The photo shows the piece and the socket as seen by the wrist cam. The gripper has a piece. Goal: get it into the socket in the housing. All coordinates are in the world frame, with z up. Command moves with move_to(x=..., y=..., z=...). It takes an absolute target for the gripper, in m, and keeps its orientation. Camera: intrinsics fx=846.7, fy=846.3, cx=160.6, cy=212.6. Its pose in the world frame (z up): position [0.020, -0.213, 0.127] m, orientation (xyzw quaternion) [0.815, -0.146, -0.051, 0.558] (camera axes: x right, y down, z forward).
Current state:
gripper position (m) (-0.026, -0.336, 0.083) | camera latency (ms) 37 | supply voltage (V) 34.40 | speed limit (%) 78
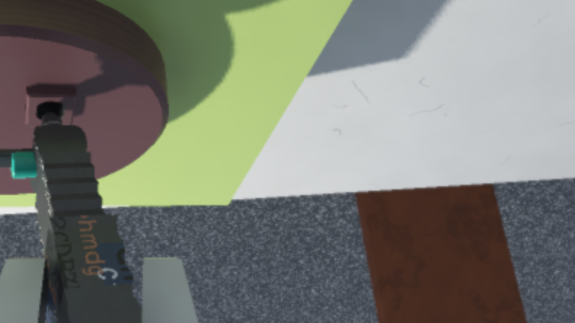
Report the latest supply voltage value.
34.40 V

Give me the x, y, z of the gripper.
(-0.026, -0.336, 0.083)

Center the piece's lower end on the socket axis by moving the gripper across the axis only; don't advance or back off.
move_to(x=-0.026, y=-0.336, z=0.083)
